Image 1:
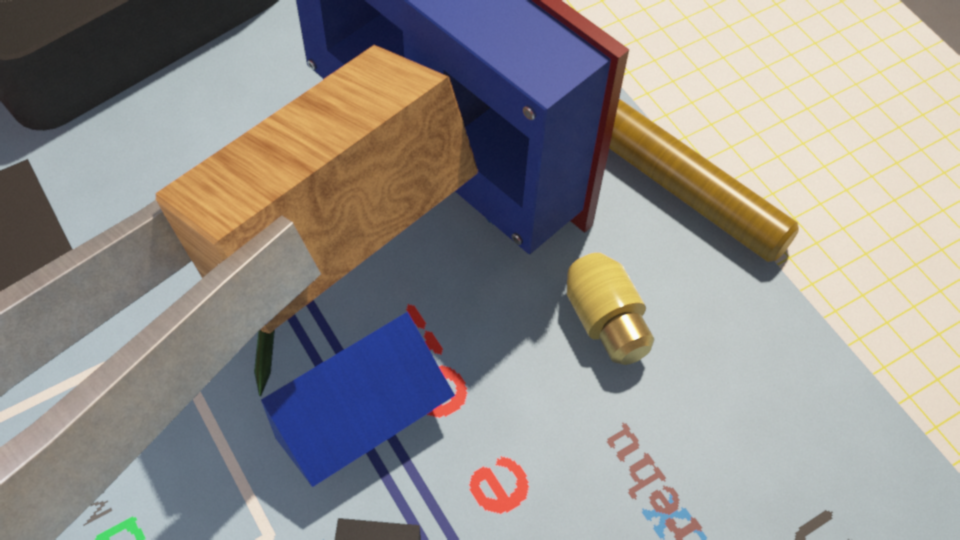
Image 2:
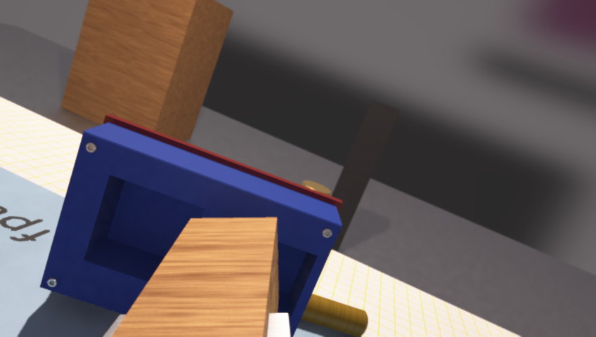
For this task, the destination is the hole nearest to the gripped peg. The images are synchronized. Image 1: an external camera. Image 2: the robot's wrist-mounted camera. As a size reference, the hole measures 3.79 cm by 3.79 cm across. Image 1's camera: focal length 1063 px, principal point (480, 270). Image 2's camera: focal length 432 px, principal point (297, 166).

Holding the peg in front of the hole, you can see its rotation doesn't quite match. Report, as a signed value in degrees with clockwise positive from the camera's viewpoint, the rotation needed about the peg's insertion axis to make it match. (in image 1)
+22 degrees
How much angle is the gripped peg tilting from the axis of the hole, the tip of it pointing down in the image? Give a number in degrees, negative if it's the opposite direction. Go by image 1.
+1
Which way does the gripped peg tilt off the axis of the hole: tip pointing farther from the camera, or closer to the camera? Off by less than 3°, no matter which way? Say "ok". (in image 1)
ok
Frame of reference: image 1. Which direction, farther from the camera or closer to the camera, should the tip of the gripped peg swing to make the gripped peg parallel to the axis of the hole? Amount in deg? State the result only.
farther, 1°
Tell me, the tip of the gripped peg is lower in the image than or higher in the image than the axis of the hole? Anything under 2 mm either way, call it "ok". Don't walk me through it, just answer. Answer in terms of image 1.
higher
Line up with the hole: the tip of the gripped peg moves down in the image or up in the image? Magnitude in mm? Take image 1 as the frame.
down, 19.3 mm
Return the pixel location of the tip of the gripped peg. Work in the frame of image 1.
(428, 107)
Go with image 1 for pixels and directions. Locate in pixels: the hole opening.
(484, 140)
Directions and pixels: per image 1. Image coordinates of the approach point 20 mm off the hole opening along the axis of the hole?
(439, 175)
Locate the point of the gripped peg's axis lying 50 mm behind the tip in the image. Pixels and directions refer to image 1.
(307, 195)
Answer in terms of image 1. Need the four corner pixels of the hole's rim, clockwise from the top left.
(443, 69), (529, 138), (522, 208), (444, 143)
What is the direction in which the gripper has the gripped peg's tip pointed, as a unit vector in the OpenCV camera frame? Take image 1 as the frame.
[0.72, -0.59, 0.37]
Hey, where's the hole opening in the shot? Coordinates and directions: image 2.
(265, 277)
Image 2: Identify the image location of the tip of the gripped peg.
(236, 256)
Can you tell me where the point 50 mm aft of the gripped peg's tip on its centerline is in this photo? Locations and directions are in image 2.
(216, 321)
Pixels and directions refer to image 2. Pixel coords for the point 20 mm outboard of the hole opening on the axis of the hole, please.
(263, 299)
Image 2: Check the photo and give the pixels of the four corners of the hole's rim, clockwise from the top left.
(241, 228), (317, 255), (288, 322), (214, 297)
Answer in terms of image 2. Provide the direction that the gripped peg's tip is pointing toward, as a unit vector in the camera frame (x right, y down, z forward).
[0.00, -0.23, 0.97]
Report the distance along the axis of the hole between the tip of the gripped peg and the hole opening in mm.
8.6 mm
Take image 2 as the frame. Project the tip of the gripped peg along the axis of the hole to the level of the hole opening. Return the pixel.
(238, 248)
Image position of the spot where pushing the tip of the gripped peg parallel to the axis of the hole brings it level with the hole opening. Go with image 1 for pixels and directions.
(448, 93)
